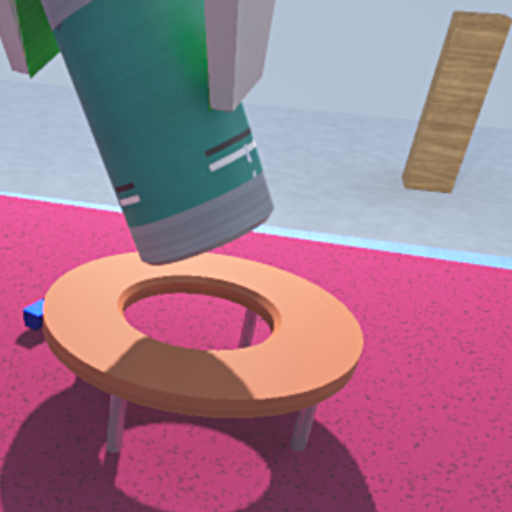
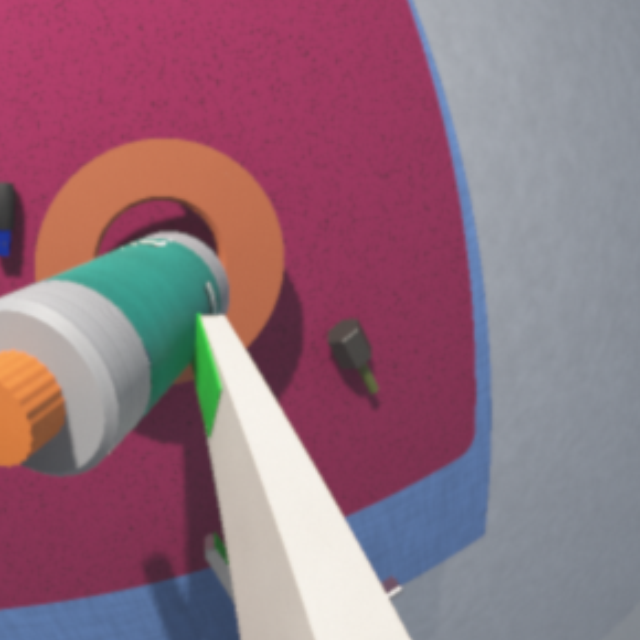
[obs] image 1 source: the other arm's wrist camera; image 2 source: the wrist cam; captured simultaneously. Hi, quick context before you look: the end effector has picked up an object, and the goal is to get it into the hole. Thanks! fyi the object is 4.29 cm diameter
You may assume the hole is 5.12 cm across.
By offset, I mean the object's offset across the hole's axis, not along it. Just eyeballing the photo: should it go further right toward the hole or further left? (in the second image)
It should go further left.
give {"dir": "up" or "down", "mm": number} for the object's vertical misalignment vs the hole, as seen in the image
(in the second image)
{"dir": "down", "mm": 4.7}
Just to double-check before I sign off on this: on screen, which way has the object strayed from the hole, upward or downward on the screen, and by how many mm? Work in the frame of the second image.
Downward, 4.7 mm
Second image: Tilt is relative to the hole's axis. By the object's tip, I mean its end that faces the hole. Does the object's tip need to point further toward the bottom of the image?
Yes
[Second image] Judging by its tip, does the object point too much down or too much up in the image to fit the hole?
up
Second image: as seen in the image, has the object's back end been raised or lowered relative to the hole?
it's been lowered.
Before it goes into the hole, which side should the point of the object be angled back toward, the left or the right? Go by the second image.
It should be angled back toward the left.
